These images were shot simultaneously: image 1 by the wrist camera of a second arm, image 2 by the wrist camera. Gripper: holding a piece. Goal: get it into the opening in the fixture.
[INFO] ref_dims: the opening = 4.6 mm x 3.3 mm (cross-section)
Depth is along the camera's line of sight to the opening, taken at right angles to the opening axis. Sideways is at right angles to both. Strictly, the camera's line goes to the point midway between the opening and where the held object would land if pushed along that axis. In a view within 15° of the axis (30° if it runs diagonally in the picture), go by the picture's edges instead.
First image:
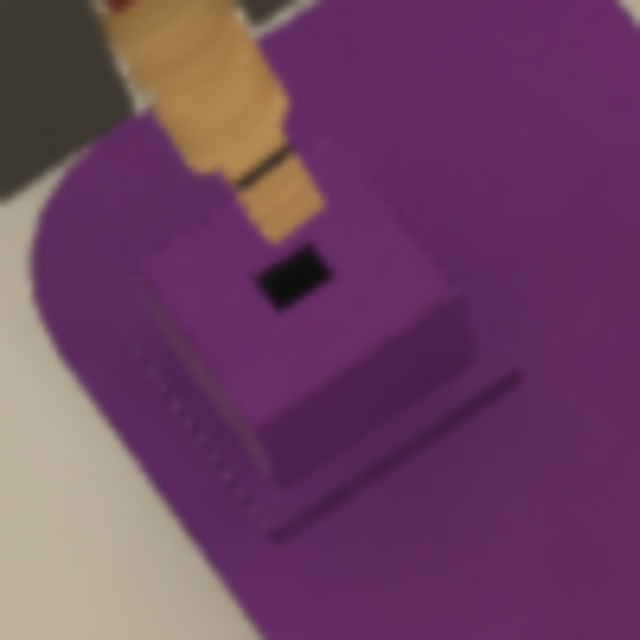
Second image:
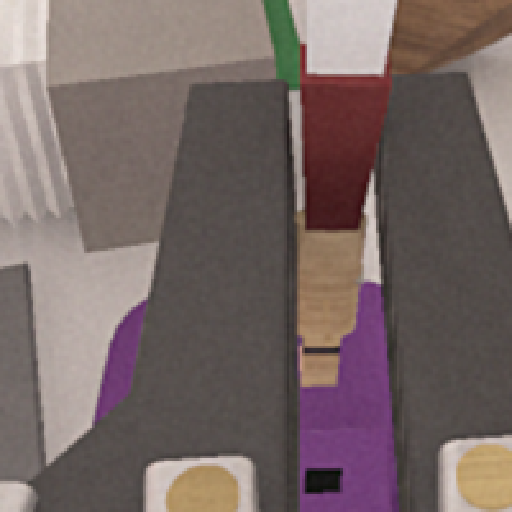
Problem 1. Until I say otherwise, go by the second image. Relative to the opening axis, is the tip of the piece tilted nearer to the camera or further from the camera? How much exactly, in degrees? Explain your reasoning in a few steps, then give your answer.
Tip at [318, 375]
50 mm back along its center line: [345, 58]
If it were straight, that would be at [294, 18]
The difference has a component of 38.4 px nearer to the camera
At about 6.87 px/mm, that's 38.4 / 6.87 = 5.6 mm
Its rear end leans asin(5.6 / 50) = 6° that way, so its tip points further from the camera
Final answer: 6° further
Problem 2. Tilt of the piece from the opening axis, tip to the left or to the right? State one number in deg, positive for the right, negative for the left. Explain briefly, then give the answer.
Tip at [318, 375]
50 mm back along its center line: [345, 58]
If it were straight, that would be at [294, 18]
The difference has a component of 47.0 px to the right
At about 11.62 px/mm, that's 47.0 / 11.62 = 4.0 mm
Its rear end leans asin(4.0 / 50) = 5° that way, so its tip points to the left
Final answer: -5
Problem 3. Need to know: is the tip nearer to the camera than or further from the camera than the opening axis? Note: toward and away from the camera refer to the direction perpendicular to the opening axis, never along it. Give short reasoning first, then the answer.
The second image: tip at [318, 375], opening at [323, 480]
The first image: tip at [287, 210], opening at [294, 277]
Let g be the gap along the axis, d the offset away from the second image's camera, and s the offset to the right in the second image
s ≈ 0.2 mm
In the second image it looks 11.4 mm out along the axis: 0.54 g + 0.84 d = 11.4
In the first image it looks 4.0 mm out along the axis: 0.46 g - 0.83 d - 0.3 s = 4.0
Solving: g = 15.4 mm, d = 3.7 mm
Final answer: further
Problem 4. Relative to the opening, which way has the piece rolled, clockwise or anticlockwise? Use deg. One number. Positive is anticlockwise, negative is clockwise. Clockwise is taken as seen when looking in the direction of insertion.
+3
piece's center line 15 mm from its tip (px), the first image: [212, 90]
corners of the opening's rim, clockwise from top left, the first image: [251, 278], [309, 240], [337, 276], [278, 314]
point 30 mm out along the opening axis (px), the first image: [212, 56]
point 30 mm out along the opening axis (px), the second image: [311, 315]
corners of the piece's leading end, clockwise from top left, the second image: [300, 365], [335, 364], [336, 386], [300, 386]
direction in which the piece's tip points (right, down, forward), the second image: [-0.11, 0.71, 0.69]
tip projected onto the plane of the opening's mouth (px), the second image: [323, 454]
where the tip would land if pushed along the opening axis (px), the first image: [325, 316]
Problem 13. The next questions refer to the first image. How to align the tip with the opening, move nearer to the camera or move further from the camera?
further
